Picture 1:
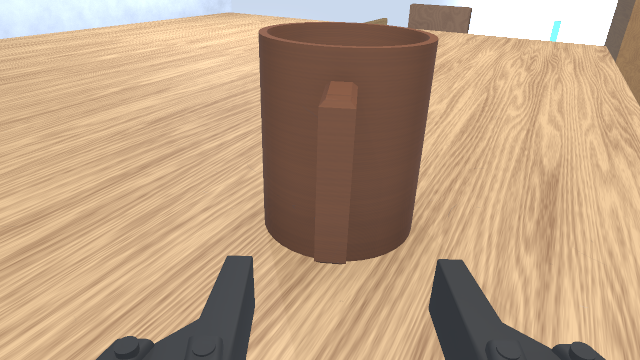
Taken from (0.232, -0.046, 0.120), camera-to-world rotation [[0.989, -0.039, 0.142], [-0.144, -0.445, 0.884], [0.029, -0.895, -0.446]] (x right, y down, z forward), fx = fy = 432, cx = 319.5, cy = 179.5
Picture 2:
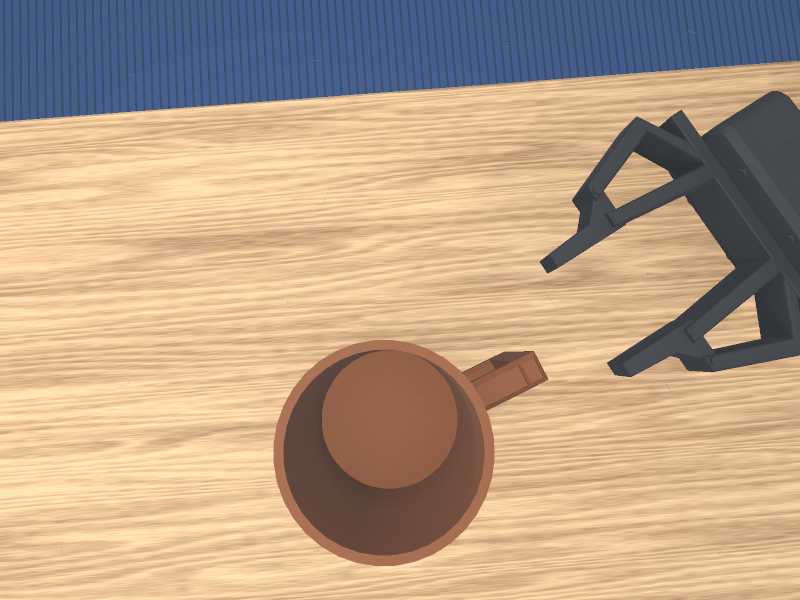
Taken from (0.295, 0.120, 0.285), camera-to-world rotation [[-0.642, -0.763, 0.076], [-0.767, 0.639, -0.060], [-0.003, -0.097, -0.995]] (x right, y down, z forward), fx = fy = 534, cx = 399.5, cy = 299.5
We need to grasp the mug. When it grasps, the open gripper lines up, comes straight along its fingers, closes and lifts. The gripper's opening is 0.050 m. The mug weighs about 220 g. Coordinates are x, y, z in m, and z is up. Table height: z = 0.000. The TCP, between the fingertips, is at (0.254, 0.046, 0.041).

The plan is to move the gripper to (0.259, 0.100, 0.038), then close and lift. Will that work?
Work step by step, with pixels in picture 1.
Open fingertips: (265, 197) and (393, 199)
Their height above the table: 0.038 m
Way in: clear.
The fingers overlap it by 0.017 m from their tips.
Width at the pads: 0.012 m
Once gripped, the pads press on it head-on.
Weight: about 220 g
Center of mass: (340, 151)
The pads can hold that.
Answer: Yes.

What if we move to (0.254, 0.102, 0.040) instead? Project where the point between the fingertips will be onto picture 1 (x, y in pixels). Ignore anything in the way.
(316, 191)

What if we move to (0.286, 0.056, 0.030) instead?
(433, 282)
